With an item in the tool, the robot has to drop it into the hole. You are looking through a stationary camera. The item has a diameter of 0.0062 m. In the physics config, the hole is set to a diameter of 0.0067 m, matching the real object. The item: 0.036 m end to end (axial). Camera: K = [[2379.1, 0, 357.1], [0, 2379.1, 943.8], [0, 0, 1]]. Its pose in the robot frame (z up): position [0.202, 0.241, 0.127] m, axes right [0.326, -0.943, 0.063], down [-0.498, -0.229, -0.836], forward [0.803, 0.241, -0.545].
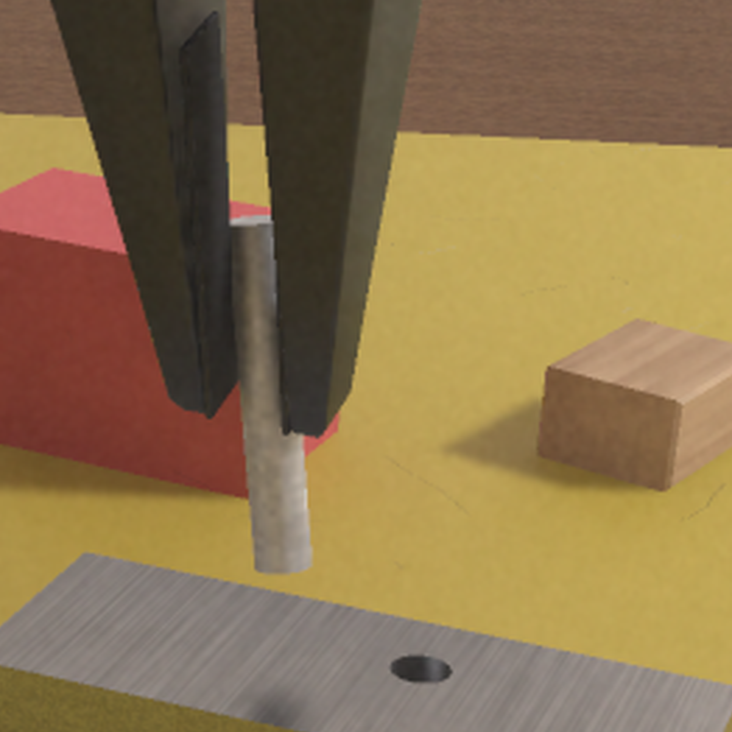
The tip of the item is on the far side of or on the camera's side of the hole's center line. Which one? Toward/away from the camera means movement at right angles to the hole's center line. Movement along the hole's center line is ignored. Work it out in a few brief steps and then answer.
Leading end at [283, 566], hole at [420, 669]
Gap along the axis ≈ 8.8 mm
Pushed straight in, it lands at [279, 640]
Its miss has a component of 18.8 px away from the camera
Scale that way ≈ 4.09 px/mm
Offset = 18.8 / 4.09 = 4.6 mm
Final answer: far side
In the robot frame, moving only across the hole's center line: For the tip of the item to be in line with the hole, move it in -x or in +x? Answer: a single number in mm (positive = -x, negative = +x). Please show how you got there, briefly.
Move right ≈ 15.5 mm, along [0.30, -0.95, 0.00]
Move away from the camera ≈ -4.6 mm, along [0.95, 0.30, 0.00]
x: 15.5 × 0.3 + -4.6 × 0.95 = 0.3 mm
Final answer: -0.3
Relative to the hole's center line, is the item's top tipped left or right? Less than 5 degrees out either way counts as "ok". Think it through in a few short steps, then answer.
Leading end at [283, 566]
30 mm back along its center line: [260, 279]
If it were straight, that would be at [297, 290]
The difference has a component of 38.7 px left
At about 9.9 px/mm, that's 38.7 / 9.9 = 3.9 mm
Its top leans asin(3.9 / 30) = 7° that way, so its leading end points right
Final answer: left
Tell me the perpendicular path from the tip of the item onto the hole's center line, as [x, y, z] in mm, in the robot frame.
[0.3, -16.1, 0.0]
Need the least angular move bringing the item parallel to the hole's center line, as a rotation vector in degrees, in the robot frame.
[10, -5, 0]
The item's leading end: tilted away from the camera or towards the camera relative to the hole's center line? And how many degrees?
towards, 8 degrees
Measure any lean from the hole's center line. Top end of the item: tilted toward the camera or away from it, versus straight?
Away
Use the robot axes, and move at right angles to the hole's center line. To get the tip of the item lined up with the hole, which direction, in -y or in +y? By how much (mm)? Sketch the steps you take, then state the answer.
Move right ≈ 15.5 mm, along [0.30, -0.95, 0.00]
Move away from the camera ≈ -4.6 mm, along [0.95, 0.30, 0.00]
y: 15.5 × -0.95 + -4.6 × 0.3 = -16.1 mm
Final answer: -y, 16.1 mm
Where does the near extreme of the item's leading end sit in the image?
[281, 574]
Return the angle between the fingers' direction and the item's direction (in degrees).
23 degrees
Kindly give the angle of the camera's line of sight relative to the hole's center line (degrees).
64 degrees
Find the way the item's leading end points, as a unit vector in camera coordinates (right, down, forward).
[0.06, 0.90, 0.42]
